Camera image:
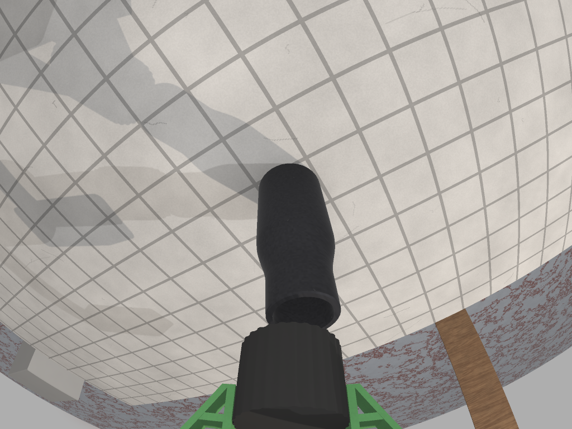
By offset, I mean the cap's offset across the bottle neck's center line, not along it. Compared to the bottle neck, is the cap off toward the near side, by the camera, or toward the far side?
Toward the near side, 2.2 mm.
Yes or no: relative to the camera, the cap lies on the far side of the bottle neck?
No
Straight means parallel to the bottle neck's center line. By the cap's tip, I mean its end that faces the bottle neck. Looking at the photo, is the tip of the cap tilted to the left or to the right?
To the right.
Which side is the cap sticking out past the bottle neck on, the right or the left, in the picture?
left
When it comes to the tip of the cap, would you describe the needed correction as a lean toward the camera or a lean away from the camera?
Toward
